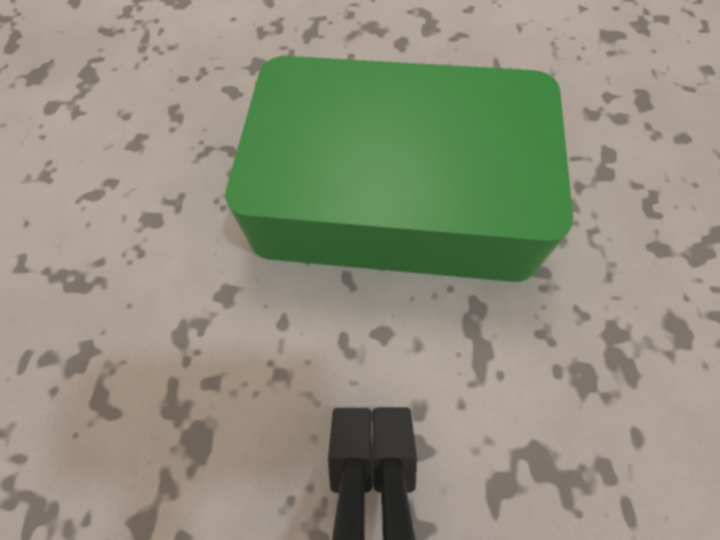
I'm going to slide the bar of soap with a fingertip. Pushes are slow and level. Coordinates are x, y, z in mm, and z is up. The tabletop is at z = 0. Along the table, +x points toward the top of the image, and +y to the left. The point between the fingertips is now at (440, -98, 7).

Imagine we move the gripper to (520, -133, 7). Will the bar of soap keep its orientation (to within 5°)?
No.

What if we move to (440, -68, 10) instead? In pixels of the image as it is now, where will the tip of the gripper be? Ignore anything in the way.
(250, 423)

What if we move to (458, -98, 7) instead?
(371, 350)

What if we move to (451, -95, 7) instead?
(360, 377)

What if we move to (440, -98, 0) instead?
(371, 426)

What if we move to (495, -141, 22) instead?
(527, 201)
